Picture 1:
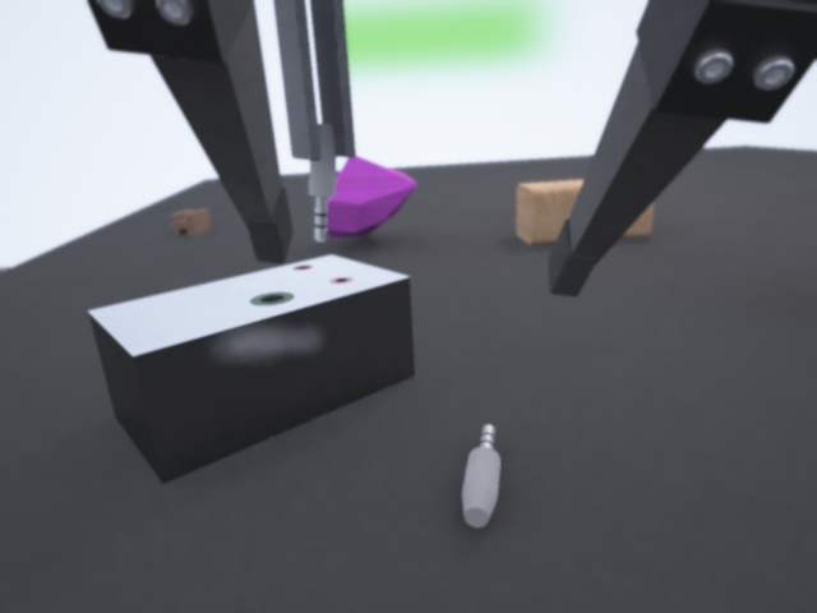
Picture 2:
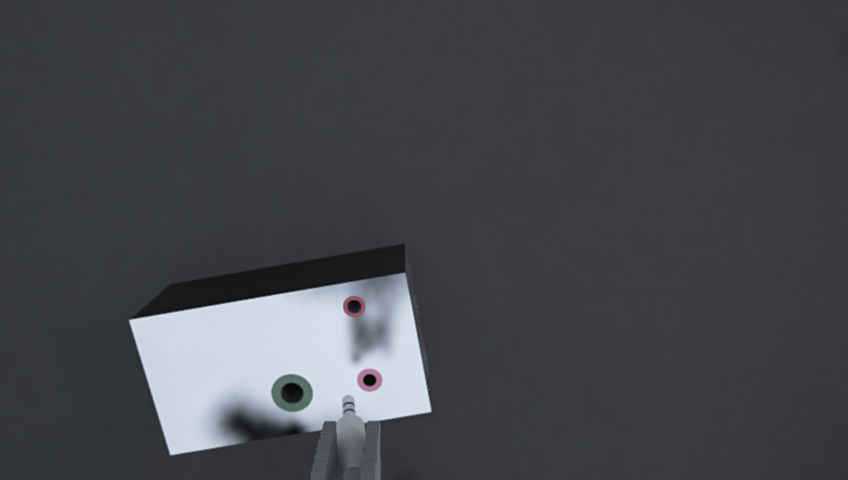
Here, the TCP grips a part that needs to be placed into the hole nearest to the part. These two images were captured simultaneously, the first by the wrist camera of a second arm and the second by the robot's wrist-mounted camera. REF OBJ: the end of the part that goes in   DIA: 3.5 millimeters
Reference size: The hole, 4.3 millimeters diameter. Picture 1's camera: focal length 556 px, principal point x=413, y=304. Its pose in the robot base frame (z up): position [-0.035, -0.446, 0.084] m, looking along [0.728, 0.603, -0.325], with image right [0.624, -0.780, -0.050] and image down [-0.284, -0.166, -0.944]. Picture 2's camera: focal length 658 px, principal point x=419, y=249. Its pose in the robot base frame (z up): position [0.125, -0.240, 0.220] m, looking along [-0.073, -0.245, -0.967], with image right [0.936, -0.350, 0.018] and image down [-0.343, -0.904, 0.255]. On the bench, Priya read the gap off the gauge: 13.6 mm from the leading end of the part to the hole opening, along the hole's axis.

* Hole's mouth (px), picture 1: x=341, y=280
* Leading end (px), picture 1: x=320, y=240
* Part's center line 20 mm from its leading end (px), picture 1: x=322, y=174
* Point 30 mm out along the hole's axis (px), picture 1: x=332, y=185
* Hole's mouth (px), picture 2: x=369, y=380
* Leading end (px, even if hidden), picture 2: x=348, y=399
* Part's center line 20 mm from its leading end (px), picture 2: x=351, y=440
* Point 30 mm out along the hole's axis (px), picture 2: x=363, y=431
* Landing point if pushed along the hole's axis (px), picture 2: x=352, y=378
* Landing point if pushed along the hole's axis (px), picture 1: x=324, y=283

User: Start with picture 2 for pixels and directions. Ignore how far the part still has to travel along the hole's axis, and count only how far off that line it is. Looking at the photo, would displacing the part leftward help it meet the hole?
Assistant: No

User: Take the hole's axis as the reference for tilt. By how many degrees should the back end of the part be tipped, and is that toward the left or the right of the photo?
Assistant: 8°, toward the left.

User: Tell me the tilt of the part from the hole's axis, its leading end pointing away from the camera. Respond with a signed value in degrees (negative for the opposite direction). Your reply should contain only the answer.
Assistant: -2

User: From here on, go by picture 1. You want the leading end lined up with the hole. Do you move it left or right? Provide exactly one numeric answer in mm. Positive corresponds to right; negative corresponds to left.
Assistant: 5.3

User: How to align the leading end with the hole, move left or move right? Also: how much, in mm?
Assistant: 5.3 mm right

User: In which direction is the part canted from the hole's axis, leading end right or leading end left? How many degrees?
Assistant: 8° left
